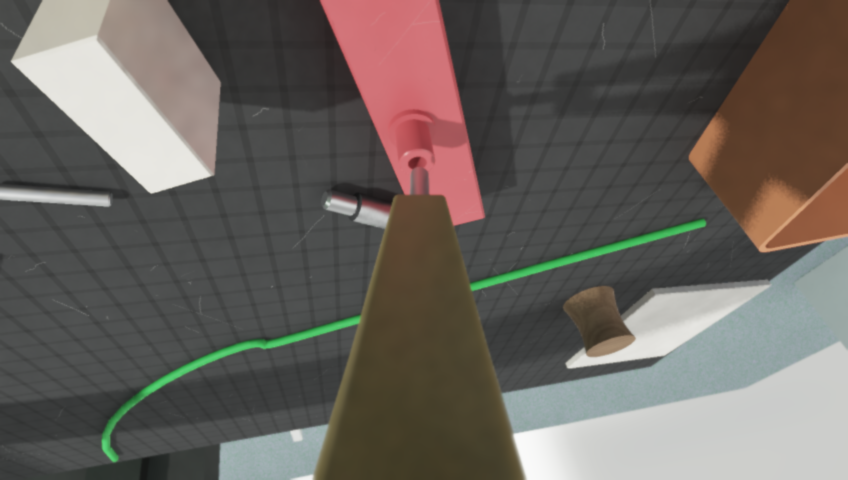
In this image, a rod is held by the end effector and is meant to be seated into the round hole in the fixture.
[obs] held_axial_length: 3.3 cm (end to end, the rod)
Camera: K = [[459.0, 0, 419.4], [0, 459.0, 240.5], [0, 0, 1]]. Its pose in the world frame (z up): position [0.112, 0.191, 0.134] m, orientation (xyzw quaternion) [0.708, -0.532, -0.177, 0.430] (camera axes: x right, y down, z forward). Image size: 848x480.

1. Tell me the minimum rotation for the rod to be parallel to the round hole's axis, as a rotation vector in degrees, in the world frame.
[13, -14, 2]
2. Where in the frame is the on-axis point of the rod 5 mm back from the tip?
[419, 183]
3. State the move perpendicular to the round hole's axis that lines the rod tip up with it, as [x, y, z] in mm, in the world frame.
[-2.7, -1.4, 0.0]
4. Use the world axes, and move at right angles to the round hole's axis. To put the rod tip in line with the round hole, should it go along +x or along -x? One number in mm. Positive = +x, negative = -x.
-2.7
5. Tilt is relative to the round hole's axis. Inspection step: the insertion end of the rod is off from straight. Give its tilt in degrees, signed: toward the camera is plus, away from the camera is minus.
-18°
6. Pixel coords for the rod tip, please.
[419, 174]
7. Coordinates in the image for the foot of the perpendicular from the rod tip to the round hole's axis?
[420, 181]
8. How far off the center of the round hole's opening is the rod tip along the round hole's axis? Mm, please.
7.4 mm
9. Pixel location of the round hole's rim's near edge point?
[416, 156]
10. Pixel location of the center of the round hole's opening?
[417, 163]
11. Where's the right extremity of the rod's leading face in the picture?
[427, 173]
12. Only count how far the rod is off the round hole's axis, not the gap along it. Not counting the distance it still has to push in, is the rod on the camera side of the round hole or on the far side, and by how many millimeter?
On the camera side, 3.0 mm.
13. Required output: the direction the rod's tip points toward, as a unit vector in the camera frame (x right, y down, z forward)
[0.00, -0.62, 0.79]
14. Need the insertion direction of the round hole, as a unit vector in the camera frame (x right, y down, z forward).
[-0.13, -0.82, 0.56]
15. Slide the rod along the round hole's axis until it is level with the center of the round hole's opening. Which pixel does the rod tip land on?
[416, 156]
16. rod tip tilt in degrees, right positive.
5
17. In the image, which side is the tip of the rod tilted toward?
Right
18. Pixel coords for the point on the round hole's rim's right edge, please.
[426, 161]
